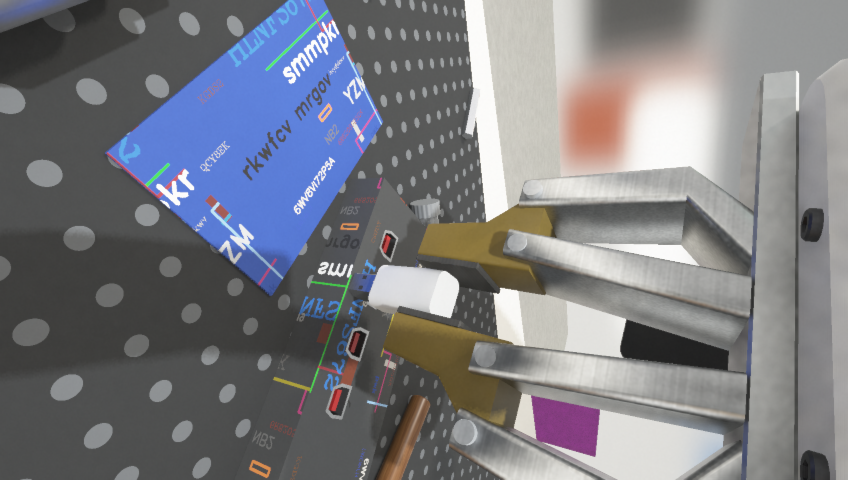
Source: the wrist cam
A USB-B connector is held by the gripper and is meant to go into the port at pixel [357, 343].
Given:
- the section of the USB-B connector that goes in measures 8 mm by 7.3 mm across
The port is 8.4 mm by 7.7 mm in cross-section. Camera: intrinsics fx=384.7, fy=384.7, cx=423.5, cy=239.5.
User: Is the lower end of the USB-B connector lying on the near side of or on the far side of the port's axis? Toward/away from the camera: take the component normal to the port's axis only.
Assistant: near side

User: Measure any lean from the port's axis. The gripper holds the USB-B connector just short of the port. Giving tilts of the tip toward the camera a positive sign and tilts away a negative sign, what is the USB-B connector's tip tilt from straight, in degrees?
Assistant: -12°

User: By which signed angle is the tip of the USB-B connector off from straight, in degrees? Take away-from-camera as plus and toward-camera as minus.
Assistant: +12°

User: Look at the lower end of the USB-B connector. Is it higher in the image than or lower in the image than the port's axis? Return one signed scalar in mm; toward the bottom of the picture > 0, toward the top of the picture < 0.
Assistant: -18.7

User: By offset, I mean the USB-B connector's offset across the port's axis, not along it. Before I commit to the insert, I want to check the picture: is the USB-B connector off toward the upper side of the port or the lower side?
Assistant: It's off toward the upper side in the picture.

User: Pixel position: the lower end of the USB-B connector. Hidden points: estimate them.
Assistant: (358, 285)

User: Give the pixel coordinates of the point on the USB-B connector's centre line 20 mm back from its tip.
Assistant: (402, 291)

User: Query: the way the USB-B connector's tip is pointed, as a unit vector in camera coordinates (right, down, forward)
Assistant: [-0.76, -0.01, 0.65]

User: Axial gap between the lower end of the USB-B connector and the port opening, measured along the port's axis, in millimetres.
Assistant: 1.0 mm

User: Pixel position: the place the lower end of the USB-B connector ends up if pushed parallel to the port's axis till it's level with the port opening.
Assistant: (356, 284)

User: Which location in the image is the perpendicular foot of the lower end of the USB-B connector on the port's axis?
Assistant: (359, 343)

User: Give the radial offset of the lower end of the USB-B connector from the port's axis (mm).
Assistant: 19.9
